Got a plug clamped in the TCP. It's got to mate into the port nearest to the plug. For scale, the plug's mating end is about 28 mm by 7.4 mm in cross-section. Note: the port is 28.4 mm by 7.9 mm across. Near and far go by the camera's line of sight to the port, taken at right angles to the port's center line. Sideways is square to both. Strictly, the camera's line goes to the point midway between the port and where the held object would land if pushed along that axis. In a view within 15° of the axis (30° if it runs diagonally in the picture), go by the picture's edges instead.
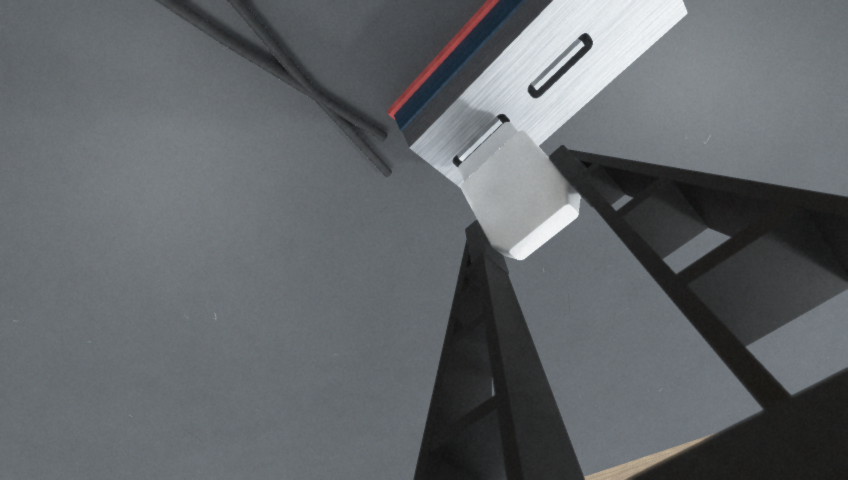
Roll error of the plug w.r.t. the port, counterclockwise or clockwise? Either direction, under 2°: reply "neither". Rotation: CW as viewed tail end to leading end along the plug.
neither

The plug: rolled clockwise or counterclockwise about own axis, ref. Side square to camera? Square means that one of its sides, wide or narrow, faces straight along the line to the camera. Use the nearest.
Counterclockwise

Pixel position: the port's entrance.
[480, 142]

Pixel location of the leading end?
[486, 149]

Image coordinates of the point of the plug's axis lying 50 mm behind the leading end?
[541, 230]

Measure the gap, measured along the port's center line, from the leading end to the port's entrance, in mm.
6.0 mm

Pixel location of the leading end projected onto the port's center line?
[485, 149]

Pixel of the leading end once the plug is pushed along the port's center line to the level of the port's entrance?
[481, 142]
